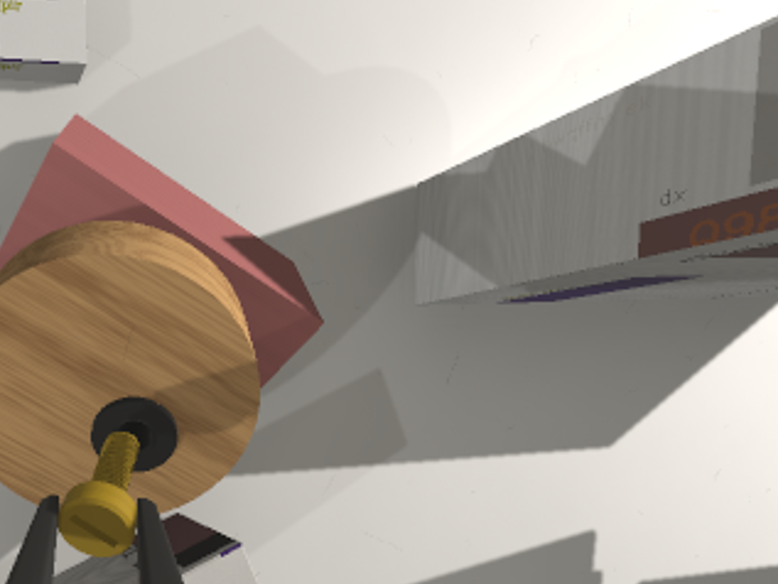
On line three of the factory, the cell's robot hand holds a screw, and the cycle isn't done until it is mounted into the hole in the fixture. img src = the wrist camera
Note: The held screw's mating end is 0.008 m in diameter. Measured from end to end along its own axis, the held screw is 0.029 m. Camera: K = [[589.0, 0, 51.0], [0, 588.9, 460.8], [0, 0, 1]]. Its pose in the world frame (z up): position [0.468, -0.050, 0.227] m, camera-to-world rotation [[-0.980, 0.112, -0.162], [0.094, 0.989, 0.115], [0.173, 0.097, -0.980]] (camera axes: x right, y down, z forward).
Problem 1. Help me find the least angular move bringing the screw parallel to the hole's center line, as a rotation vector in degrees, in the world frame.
[0, -6, 4]
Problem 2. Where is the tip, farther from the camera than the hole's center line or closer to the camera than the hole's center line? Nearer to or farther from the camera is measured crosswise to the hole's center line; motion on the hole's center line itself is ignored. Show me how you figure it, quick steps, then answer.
Tip at [122, 444], hole at [133, 438]
Gap along the axis ≈ 7.6 mm
Pushed straight in, it lands at [123, 426]
Its miss has a component of 11.9 px closer to the camera
Scale that way ≈ 3.43 px/mm
Offset = 11.9 / 3.43 = 3.5 mm
So: Closer
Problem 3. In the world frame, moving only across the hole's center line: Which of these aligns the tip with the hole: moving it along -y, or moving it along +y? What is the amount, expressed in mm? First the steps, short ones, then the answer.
Move right ≈ 2.5 mm, along [-0.94, 0.16, 0.30]
Move farther from the camera ≈ 3.5 mm, along [-0.03, 0.85, -0.52]
y: 2.5 × 0.16 + 3.5 × 0.85 = 3.4 mm
So: +y, 3.4 mm
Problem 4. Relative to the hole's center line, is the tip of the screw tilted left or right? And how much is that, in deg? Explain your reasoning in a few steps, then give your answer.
Tip at [122, 444]
20 mm back along its center line: [104, 500]
If it were straight, that would be at [116, 502]
The difference has a component of 12.9 px left
At about 4.97 px/mm, that's 12.9 / 4.97 = 2.6 mm
Its back end leans asin(2.6 / 20) = 7° that way, so its tip points right
So: Right, 7°
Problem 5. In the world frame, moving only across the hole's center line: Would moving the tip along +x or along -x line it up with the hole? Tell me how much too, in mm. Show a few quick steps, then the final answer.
Move right ≈ 2.5 mm, along [-0.94, 0.16, 0.30]
Move farther from the camera ≈ 3.5 mm, along [-0.03, 0.85, -0.52]
x: 2.5 × -0.94 + 3.5 × -0.03 = -2.5 mm
So: -x, 2.5 mm
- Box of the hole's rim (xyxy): [115, 423, 152, 453]
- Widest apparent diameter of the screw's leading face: 34 px
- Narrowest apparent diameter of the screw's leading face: 27 px
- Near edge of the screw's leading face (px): [123, 431]
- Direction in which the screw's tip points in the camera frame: [0.27, -0.59, 0.76]
